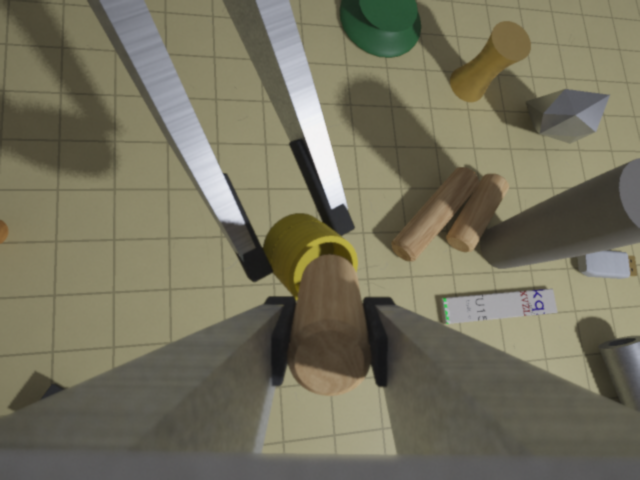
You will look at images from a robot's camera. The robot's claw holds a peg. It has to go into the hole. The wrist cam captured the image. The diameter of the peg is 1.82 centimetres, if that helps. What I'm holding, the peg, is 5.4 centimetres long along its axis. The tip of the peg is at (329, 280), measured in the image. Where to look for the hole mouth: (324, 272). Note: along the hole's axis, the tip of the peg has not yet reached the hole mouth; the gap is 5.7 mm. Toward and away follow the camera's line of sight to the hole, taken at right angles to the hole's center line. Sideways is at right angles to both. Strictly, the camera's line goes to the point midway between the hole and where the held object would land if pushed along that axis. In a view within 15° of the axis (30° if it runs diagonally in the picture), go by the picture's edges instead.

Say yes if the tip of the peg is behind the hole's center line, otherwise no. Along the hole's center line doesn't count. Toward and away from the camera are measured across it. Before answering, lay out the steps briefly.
Tip at (329, 280), hole at (324, 272)
Gap along the axis ≈ 5.7 mm
Pushed straight in, it lands at (321, 273)
Its miss has a component of 1.7 px toward the viewer
Scale that way ≈ 2.35 px/mm
Offset = 1.7 / 2.35 = 0.7 mm
Answer: no

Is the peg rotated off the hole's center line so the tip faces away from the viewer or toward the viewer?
away

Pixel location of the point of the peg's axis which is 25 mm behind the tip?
(329, 309)

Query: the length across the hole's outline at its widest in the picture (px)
66

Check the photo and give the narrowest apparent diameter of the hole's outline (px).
52

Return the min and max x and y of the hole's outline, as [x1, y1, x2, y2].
[294, 241, 352, 301]

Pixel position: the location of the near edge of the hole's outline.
(304, 254)

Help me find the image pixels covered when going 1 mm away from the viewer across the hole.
2.3

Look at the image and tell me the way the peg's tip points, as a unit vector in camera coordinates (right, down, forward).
[0.02, -0.24, 0.97]

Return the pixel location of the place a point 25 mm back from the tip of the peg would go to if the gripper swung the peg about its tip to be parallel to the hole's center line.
(371, 319)
